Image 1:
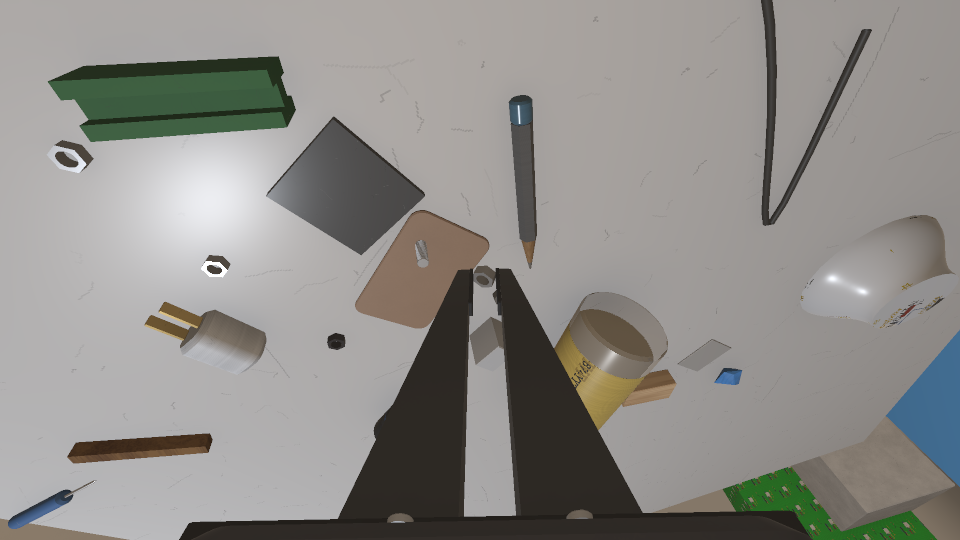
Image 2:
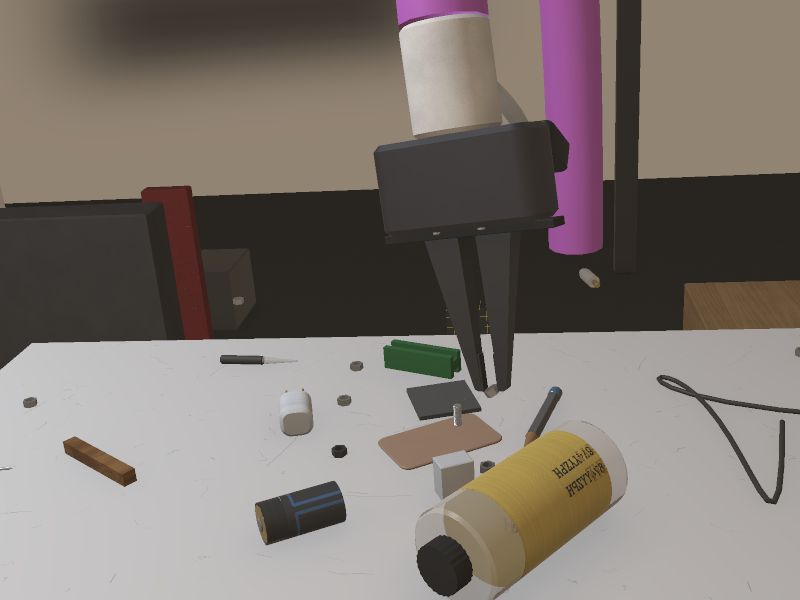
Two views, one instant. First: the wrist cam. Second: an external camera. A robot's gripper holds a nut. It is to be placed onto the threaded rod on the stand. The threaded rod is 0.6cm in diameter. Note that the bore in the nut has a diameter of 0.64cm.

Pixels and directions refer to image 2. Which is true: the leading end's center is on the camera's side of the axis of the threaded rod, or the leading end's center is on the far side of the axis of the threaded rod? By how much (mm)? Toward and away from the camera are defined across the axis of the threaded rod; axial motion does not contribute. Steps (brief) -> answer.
Image 2: leading end at [494, 394], threaded rod at [457, 405]
Image 1: leading end at [486, 272], threaded rod at [423, 263]
Let g be the gap along the axis, d the offset away from image 2's camera, and s the offset to the right in image 2
s ≈ 26.7 mm
In image 2 it looks 6.5 mm out along the axis: 0.89 g + 0.46 d - 0.01 s = 6.5
In image 1 it looks 7.8 mm out along the axis: 0.64 g - 0.68 d - 0.35 s = 7.8
Solving: g = 13.9 mm, d = -12.1 mm
=> camera's side, 12.1 mm
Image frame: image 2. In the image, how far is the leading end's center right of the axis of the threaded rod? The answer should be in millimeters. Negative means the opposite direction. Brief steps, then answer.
Leading end at [494, 394], threaded rod at [457, 405]
Gap along the axis ≈ 13.9 mm
Pushed straight on, it lands at [494, 411]
Its miss has a component of 37.4 px right
Scale that way ≈ 1.4 px/mm
Offset = 37.4 / 1.4 = 26.7 mm
=> 26.7
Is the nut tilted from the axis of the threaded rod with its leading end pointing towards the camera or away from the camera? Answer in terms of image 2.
towards
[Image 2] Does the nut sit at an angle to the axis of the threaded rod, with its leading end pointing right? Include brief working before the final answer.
Leading end at [494, 394]
10 mm back along its center line: [486, 382]
If it were straight, that would be at [493, 381]
The difference has a component of 7.5 px left
At about 1.43 px/mm, that's 7.5 / 1.43 = 5.2 mm
Its tail end leans asin(5.2 / 10) = 31° that way, so its leading end points right
=> yes
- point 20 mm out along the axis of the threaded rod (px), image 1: [426, 291]
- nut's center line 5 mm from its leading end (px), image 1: [482, 280]
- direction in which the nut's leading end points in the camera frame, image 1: [0.36, -0.70, 0.62]
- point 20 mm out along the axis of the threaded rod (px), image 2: [455, 380]
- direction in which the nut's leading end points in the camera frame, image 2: [0.57, 0.81, 0.14]
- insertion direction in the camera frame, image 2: [0.07, 0.93, 0.36]
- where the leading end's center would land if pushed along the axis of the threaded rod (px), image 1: [481, 254]
